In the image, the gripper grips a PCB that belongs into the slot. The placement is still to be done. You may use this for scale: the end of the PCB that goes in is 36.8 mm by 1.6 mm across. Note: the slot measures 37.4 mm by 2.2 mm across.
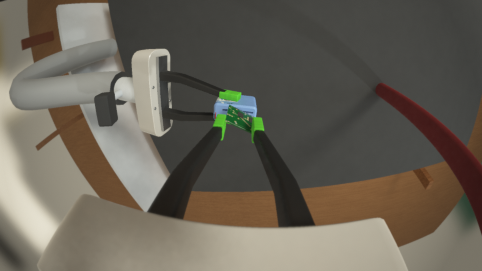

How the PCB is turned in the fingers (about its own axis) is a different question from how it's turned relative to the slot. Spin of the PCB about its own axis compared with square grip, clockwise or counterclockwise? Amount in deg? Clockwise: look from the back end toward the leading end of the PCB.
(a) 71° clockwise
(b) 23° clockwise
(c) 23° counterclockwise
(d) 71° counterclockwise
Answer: b

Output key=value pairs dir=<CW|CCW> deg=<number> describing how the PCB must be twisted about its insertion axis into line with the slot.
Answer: dir=CCW deg=22

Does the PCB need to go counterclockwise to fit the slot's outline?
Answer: Yes

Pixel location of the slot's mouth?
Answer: (237, 111)

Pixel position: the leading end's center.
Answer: (243, 111)

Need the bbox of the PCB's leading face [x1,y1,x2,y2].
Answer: [228, 104, 257, 119]

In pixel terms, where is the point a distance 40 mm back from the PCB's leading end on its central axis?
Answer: (242, 128)

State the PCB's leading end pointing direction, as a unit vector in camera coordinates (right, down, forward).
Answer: [0.02, -0.51, 0.86]

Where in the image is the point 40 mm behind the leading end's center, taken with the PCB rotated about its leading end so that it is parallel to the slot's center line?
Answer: (242, 128)

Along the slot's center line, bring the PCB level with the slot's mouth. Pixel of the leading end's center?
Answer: (243, 109)
